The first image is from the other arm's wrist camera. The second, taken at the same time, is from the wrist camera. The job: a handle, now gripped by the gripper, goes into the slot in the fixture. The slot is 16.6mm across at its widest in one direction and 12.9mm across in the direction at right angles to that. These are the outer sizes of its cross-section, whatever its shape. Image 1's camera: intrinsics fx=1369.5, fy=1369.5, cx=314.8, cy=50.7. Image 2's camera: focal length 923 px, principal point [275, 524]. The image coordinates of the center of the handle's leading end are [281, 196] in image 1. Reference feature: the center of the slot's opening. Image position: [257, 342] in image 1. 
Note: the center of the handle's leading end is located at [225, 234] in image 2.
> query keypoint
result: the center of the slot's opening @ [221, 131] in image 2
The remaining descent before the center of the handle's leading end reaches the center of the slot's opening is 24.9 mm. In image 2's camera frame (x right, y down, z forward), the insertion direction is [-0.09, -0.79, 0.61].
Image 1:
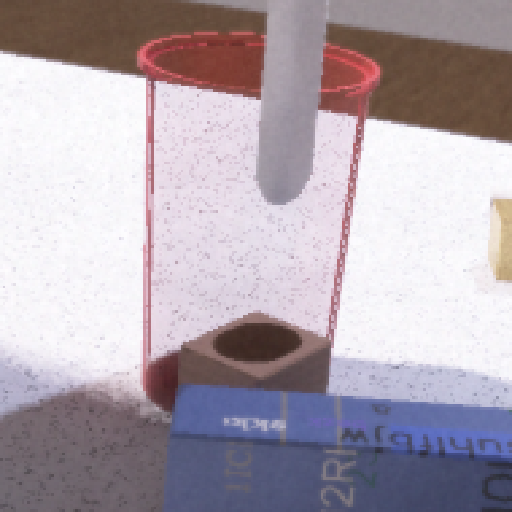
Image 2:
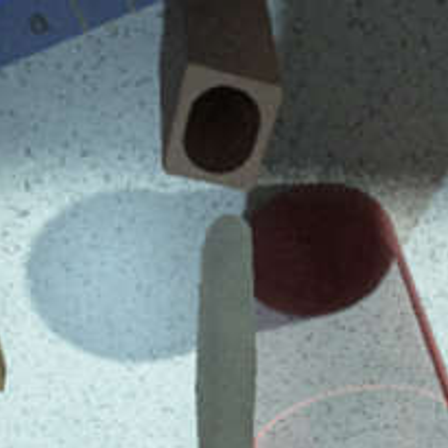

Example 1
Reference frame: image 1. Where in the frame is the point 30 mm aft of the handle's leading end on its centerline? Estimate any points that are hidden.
[296, 29]
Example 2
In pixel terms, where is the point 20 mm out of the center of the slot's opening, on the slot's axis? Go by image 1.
[266, 229]
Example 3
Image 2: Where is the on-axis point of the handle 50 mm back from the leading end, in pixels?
[225, 419]
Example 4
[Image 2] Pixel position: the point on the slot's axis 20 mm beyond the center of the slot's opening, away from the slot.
[228, 196]
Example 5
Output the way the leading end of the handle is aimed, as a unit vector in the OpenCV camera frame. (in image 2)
[-0.04, -0.68, 0.73]
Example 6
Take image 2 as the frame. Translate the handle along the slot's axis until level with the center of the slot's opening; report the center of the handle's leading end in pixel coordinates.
[217, 150]
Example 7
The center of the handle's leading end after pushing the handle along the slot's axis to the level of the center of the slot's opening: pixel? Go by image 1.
[270, 335]
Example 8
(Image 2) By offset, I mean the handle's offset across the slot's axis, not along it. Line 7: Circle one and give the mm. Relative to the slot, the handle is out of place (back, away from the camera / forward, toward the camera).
Back, away from the camera, 3.6 mm
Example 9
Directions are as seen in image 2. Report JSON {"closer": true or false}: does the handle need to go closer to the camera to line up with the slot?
{"closer": true}
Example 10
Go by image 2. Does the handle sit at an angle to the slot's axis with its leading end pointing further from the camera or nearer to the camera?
Further
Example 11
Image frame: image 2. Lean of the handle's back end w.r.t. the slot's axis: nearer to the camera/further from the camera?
Nearer
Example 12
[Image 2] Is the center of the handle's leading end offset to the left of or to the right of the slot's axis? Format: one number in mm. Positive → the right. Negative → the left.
-1.1
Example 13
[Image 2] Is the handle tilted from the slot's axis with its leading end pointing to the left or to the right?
Right
